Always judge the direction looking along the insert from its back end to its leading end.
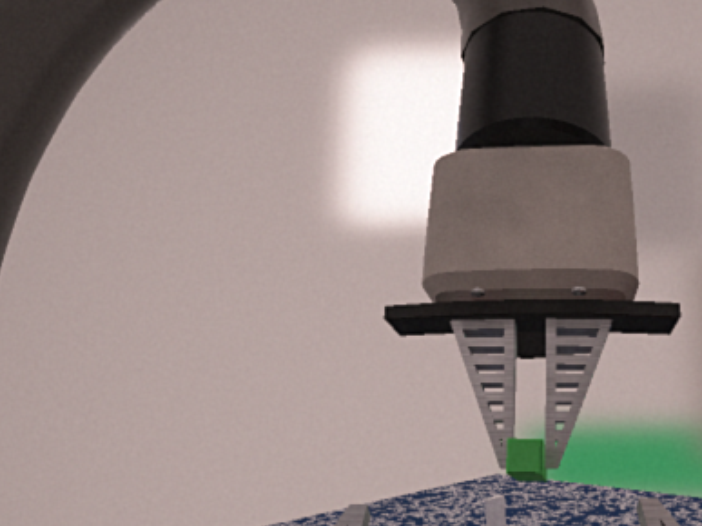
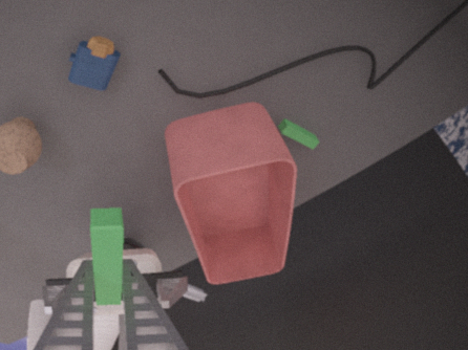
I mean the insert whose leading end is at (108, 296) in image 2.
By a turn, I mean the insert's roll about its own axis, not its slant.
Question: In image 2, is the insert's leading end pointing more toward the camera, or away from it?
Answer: away
